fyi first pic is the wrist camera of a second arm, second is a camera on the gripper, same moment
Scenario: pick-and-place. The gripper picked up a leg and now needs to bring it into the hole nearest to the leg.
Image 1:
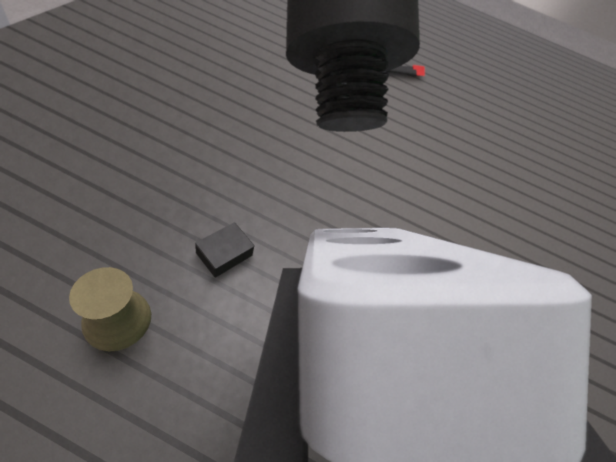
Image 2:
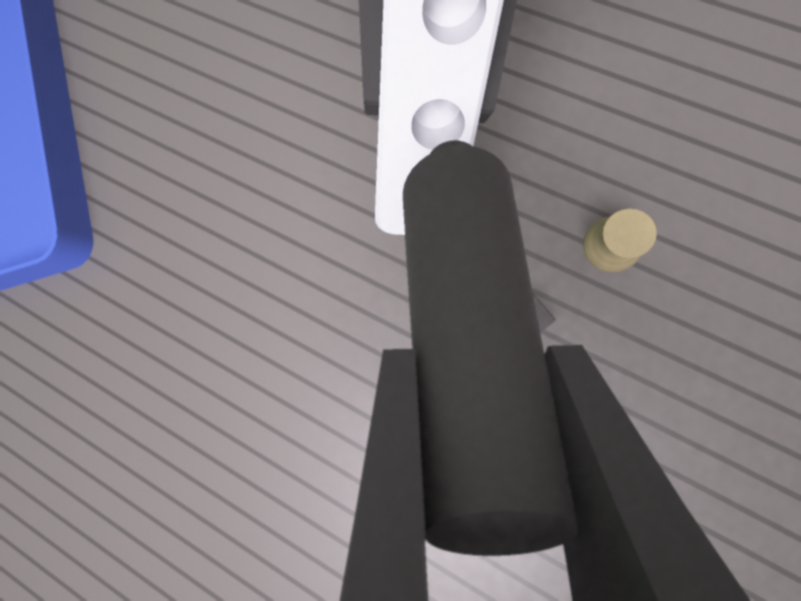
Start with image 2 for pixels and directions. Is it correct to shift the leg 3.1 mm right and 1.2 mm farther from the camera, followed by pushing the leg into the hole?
Not yet. That move goes the wrong way. Move the leg 3.1 mm left and 1.2 mm farther from the camera. Then slide it straight in.
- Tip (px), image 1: [351, 125]
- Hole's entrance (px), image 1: [363, 240]
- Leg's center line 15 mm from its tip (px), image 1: [351, 54]
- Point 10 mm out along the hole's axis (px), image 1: [363, 196]
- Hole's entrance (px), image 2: [437, 125]
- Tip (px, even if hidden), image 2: [452, 164]
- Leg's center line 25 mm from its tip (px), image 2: [459, 220]
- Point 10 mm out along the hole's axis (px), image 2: [439, 141]
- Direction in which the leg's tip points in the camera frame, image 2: [0.01, -0.74, 0.68]
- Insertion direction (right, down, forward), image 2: [0.01, -0.74, 0.67]
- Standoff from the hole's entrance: 25.5 mm
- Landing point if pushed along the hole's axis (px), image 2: [447, 120]
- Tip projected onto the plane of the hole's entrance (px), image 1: [352, 241]
